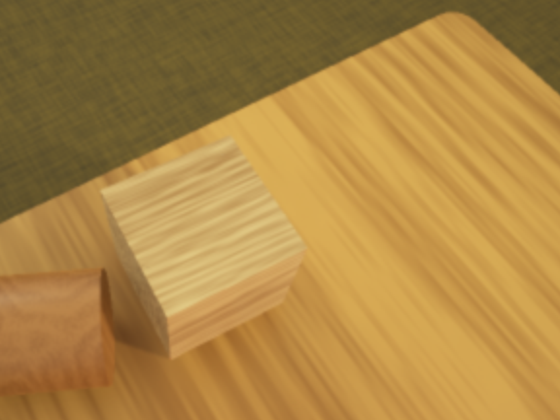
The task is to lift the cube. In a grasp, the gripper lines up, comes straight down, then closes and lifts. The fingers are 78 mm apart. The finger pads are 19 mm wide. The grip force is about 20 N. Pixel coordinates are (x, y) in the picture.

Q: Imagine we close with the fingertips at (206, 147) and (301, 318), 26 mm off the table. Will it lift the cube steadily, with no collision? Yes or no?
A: Yes
